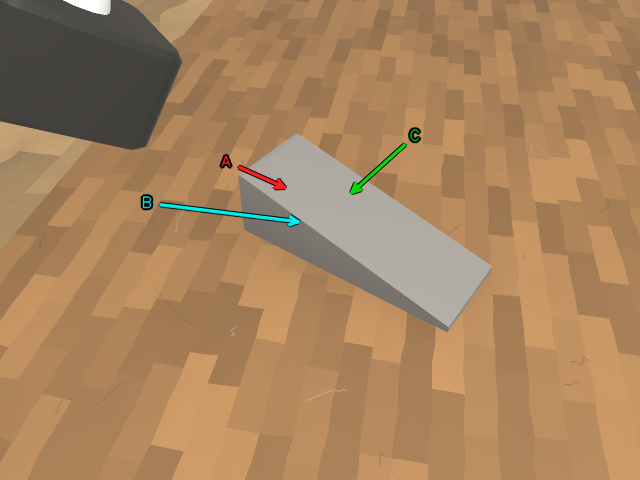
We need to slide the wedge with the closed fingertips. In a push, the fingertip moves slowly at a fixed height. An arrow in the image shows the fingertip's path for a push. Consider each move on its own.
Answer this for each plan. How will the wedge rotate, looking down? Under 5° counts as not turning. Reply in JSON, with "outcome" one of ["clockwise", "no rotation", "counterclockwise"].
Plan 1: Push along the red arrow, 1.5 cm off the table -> {"outcome": "no rotation"}
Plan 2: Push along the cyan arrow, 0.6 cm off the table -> {"outcome": "no rotation"}
